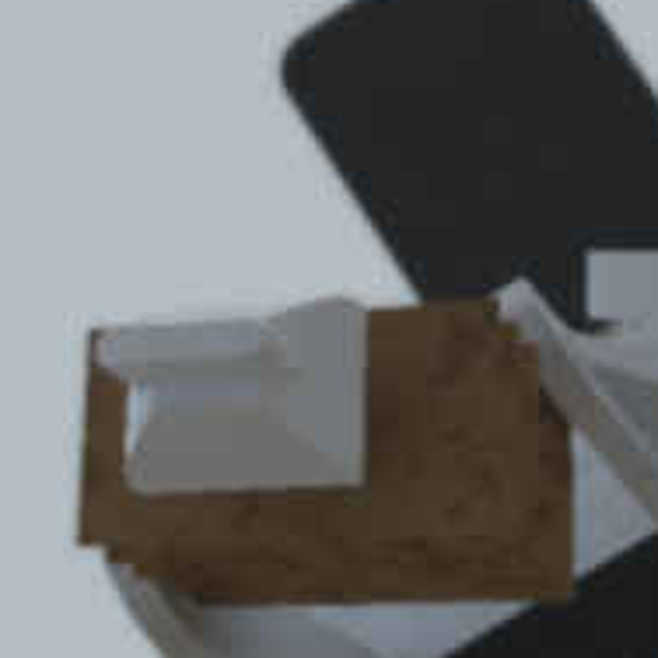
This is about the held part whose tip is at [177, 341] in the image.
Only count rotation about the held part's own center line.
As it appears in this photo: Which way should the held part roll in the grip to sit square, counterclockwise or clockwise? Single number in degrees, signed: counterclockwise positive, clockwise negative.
30
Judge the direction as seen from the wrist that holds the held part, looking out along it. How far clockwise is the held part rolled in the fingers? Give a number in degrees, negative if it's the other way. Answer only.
-30
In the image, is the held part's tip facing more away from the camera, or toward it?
Toward
